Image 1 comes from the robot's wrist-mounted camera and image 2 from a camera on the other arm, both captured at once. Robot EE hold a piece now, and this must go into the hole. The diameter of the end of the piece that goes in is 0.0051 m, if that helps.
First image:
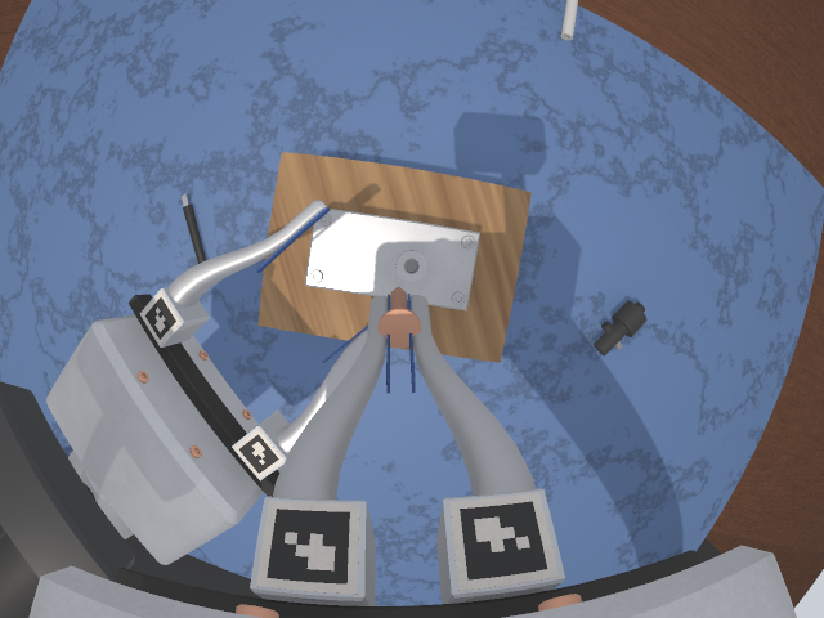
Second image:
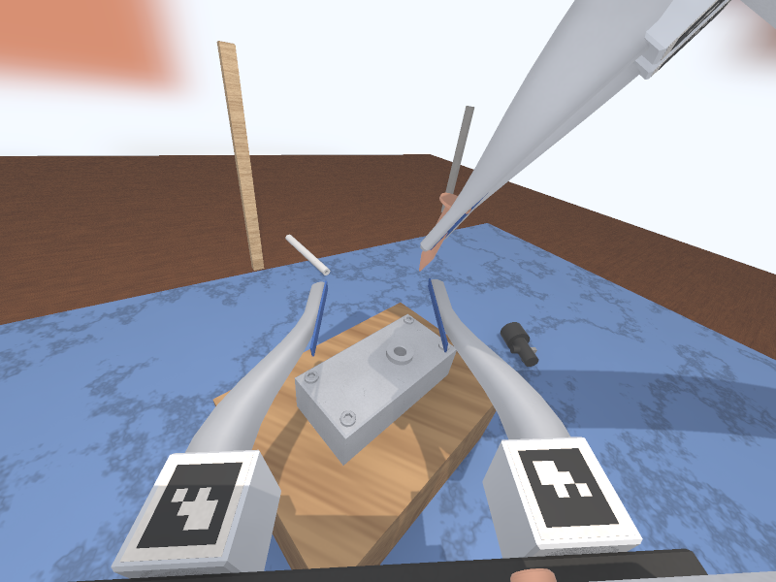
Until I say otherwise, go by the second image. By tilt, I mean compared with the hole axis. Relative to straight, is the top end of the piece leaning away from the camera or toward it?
It leans 6 degrees toward the camera.

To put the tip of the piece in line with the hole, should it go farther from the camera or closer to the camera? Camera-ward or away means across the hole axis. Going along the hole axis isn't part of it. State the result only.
Farther
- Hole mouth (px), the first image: (411, 266)
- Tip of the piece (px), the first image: (398, 287)
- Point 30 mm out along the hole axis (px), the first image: (414, 270)
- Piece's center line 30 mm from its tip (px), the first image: (399, 327)
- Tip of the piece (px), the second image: (419, 270)
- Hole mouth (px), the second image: (400, 350)
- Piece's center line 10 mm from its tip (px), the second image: (430, 251)
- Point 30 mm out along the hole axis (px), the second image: (409, 305)
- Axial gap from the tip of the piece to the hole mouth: 5.38 cm
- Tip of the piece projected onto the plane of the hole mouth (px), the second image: (399, 361)
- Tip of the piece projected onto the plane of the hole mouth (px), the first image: (397, 274)

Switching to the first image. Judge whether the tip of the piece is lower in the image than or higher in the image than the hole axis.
Lower
